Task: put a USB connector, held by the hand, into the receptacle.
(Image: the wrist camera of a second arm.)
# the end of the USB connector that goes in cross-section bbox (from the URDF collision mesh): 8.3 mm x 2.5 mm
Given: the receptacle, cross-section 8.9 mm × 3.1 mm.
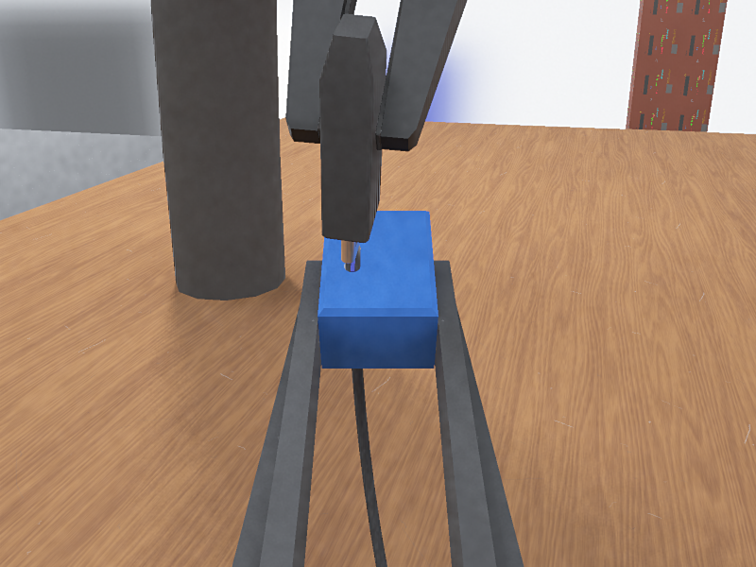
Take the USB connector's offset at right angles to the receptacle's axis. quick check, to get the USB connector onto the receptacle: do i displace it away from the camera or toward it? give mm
away from the camera, 10.0 mm
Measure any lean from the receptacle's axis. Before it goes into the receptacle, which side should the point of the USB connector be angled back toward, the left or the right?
It should be angled back toward the right.
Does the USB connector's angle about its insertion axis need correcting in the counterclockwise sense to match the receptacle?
Yes.
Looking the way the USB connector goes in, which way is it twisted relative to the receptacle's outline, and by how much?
Clockwise, 9°
